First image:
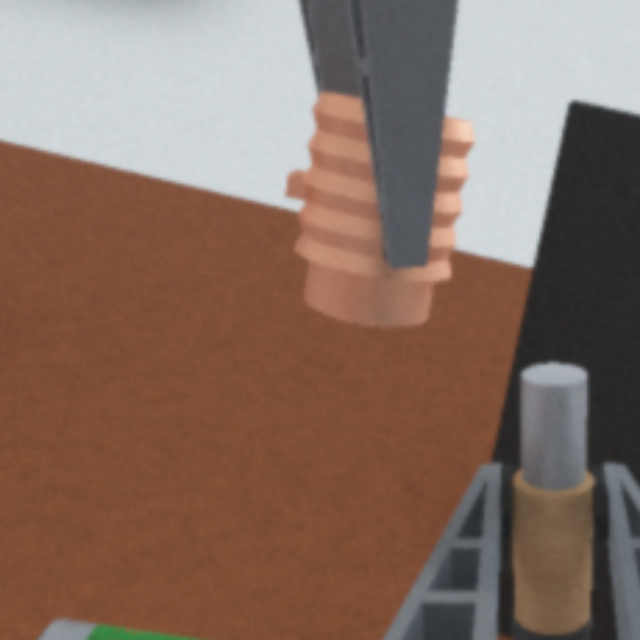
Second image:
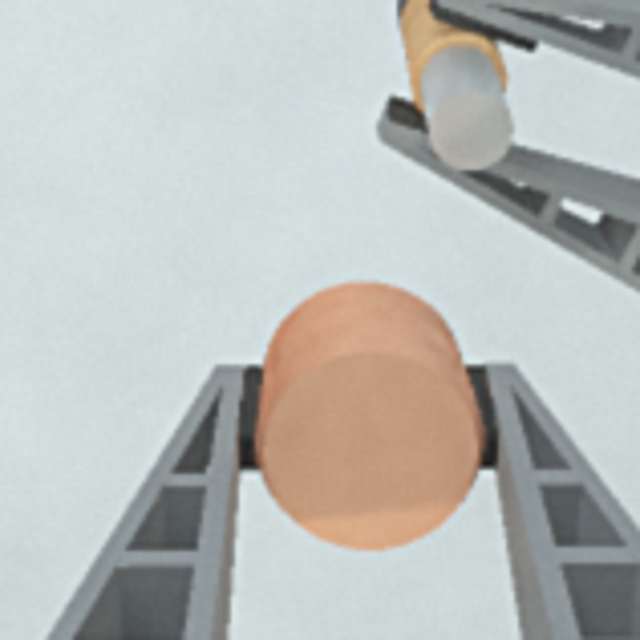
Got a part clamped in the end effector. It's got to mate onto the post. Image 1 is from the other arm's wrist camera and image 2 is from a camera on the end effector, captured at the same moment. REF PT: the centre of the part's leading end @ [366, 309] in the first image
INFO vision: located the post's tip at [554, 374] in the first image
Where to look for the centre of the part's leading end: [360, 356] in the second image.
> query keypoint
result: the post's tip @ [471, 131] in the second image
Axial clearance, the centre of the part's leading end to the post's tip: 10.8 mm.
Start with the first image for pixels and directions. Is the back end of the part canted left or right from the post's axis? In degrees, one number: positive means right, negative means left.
+12

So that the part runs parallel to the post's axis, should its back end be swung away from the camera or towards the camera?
towards

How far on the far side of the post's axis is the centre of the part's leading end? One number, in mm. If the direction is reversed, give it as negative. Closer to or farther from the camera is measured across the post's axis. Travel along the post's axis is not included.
+6.1

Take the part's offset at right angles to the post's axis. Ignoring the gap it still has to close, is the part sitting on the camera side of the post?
No
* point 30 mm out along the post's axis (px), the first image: [556, 203]
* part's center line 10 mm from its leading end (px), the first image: [375, 253]
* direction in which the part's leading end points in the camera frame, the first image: [-0.20, 0.94, 0.28]
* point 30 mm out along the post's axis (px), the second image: [495, 225]
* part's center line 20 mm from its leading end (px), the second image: [366, 407]
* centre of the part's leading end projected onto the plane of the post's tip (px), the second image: [359, 319]
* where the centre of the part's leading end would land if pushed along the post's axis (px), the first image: [370, 367]

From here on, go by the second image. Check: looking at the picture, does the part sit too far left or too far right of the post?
Too far left

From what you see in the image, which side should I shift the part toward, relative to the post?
The right

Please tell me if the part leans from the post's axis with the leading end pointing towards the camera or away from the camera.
away

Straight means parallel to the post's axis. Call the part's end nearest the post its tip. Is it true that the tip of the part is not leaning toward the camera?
Yes
